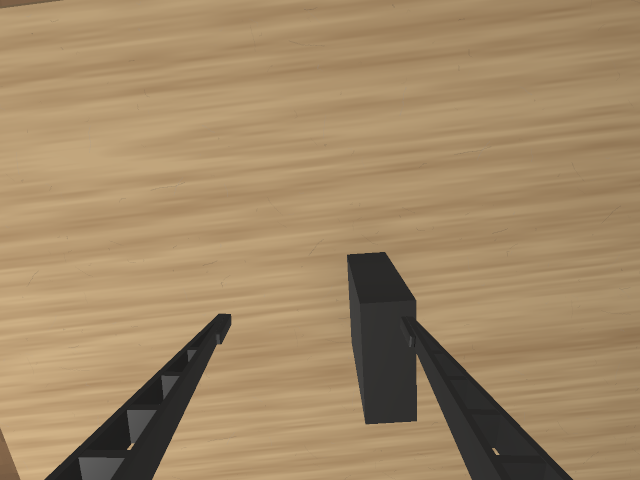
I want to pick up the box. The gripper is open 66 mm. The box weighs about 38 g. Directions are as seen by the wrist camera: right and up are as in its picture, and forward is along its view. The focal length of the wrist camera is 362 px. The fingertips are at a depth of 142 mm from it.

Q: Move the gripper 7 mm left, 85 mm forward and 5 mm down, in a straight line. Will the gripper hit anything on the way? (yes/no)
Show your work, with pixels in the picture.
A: Path of the gripper's tip: [316, 320] to [306, 298]
Height above the table: 113 mm to 33 mm
After 33 mm, a finger hits the box at [380, 307].
Answer: yes
